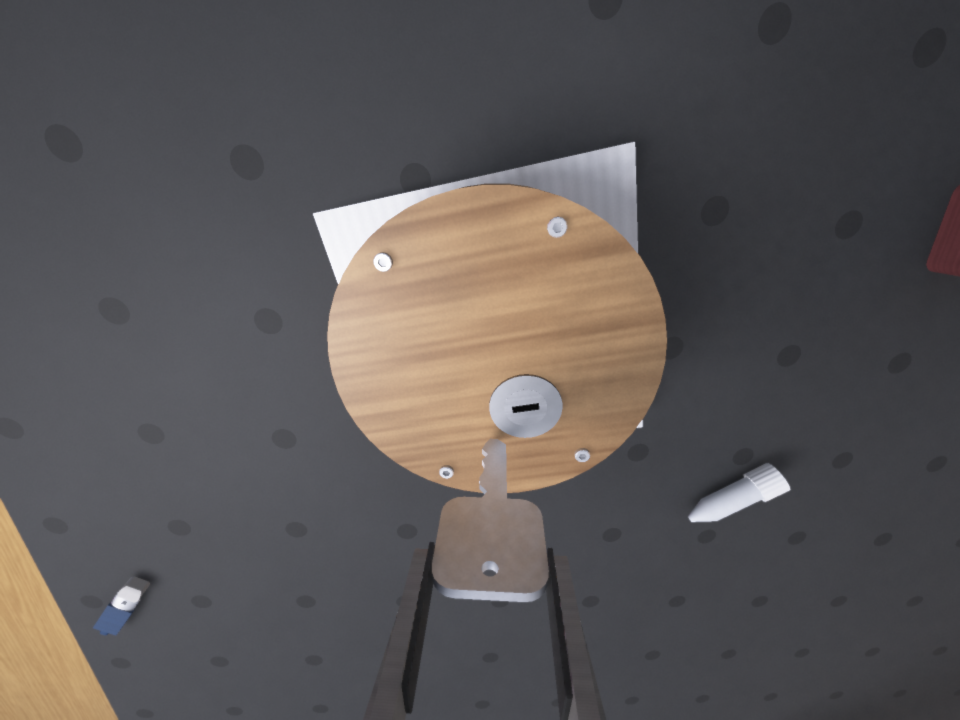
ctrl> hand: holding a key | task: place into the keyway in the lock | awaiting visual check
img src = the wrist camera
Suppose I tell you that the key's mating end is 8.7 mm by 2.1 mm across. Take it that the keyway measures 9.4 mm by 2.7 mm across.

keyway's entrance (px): [525, 408]
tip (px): [493, 441]
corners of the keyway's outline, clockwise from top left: [511, 406], [538, 402], [539, 409], [512, 413]
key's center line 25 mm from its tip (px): [492, 492]
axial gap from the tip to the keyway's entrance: 1 mm
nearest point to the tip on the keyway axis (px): [525, 410]
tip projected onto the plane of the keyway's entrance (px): [493, 439]
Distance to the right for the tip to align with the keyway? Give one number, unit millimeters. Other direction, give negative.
12
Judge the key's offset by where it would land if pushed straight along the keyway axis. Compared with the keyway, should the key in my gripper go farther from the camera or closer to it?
It should go closer to the camera.
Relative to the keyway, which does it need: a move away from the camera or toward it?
toward
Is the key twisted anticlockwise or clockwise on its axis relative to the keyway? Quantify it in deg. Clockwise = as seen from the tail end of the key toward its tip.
12 degrees clockwise
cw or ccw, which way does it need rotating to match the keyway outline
ccw
